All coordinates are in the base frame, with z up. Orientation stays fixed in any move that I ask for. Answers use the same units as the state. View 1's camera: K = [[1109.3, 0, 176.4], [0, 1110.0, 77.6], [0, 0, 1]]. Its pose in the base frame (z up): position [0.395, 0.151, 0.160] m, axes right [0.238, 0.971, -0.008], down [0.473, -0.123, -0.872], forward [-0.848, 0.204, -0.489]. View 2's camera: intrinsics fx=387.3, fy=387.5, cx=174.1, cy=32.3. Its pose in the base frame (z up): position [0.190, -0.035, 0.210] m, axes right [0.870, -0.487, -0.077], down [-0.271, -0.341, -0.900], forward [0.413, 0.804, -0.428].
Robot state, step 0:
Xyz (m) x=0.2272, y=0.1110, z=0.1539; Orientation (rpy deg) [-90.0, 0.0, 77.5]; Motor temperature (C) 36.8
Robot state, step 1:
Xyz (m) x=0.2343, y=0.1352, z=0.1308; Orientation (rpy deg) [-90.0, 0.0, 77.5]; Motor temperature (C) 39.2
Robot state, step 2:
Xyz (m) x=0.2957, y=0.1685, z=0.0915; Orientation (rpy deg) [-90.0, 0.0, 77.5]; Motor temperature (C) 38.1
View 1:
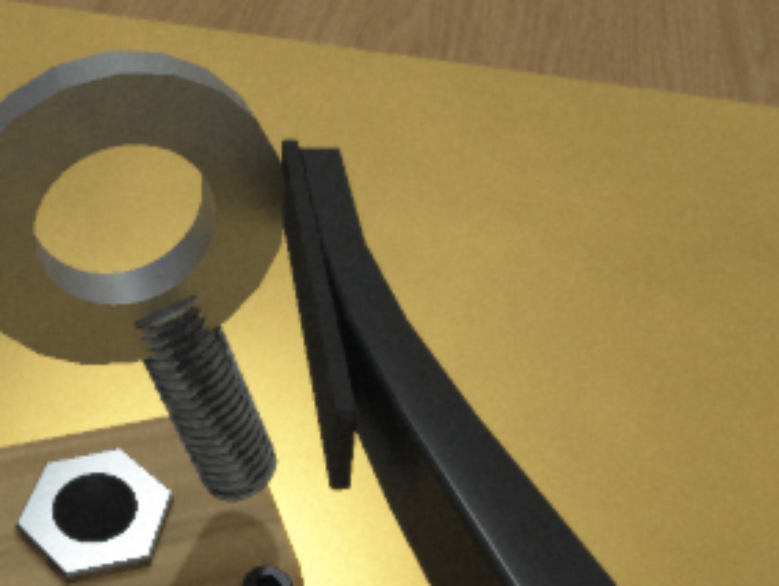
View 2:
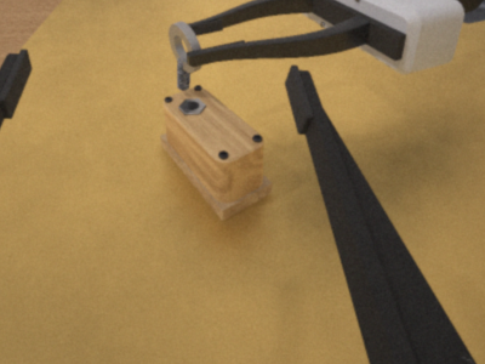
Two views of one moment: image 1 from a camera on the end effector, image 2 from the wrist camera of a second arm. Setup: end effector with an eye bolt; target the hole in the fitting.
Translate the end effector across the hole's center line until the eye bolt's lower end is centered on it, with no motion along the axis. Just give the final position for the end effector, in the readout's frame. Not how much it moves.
x=0.2921, y=0.1507, z=0.0915
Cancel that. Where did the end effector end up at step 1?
x=0.2343, y=0.1352, z=0.1308
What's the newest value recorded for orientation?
[-90.0, 0.0, 77.5]
